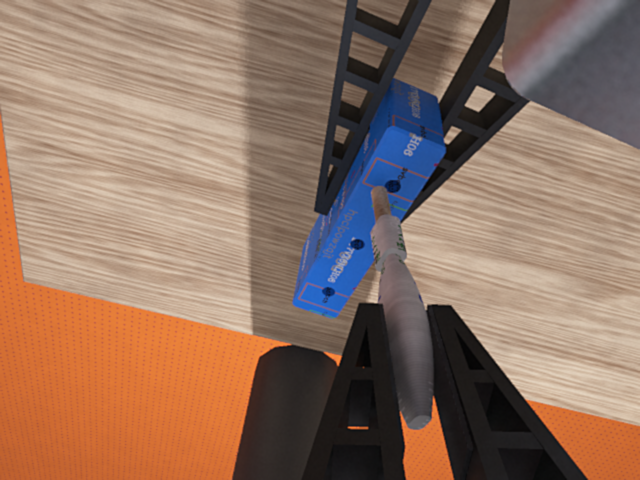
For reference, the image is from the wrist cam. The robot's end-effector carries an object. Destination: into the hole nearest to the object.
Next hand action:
Swing the object's back end 7° to the left, pivoting on its tip. Move the object 3.9 mm to the right. Then slide it straight in.
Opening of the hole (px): (392,186)
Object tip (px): (378,191)
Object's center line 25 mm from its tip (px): (389,251)
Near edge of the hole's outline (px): (392,179)
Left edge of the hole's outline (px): (384,186)
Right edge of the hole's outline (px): (400,186)
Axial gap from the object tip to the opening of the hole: 3.2 mm
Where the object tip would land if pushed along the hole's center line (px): (379,185)
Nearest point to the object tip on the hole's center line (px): (392,193)
